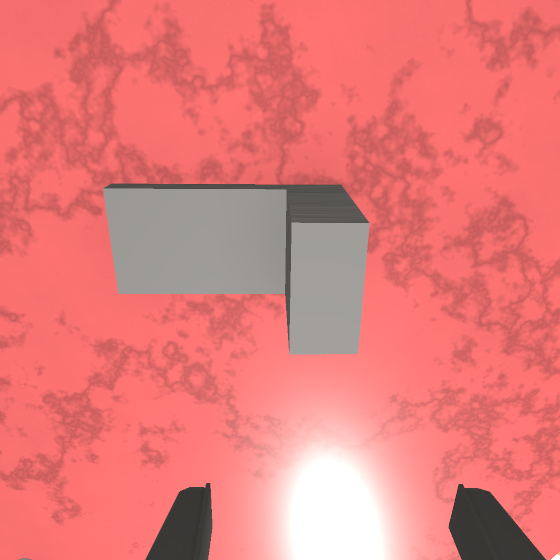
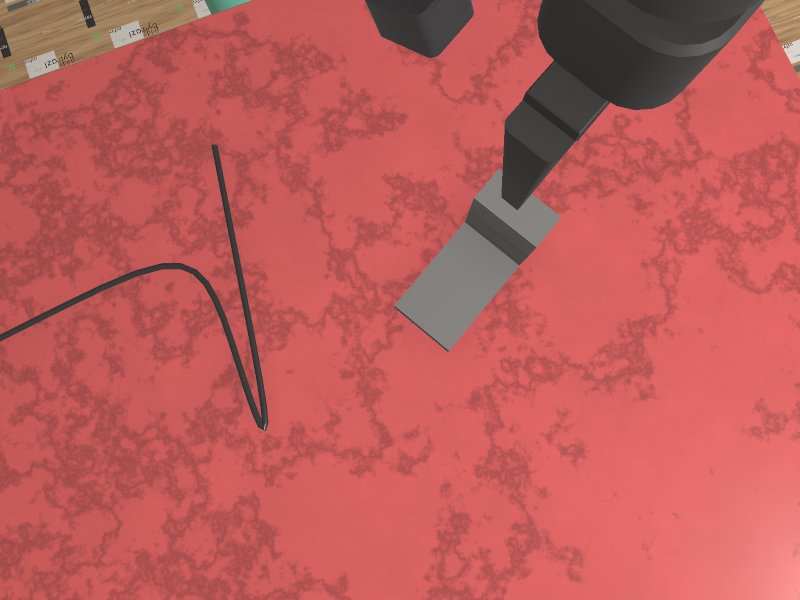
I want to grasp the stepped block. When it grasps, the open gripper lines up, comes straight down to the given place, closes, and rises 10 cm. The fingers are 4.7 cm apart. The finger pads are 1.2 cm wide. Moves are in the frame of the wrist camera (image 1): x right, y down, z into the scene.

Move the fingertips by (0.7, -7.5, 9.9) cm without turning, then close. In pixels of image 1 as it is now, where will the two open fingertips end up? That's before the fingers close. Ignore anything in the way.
(264, 203) and (377, 205)

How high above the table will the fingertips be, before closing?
5.2 cm

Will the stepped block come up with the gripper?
Yes.

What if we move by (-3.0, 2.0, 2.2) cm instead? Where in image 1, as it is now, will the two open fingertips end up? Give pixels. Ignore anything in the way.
(99, 540) and (294, 540)

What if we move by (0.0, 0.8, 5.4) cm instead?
(237, 444) and (386, 445)

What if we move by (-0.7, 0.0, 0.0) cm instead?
(172, 505) and (414, 505)
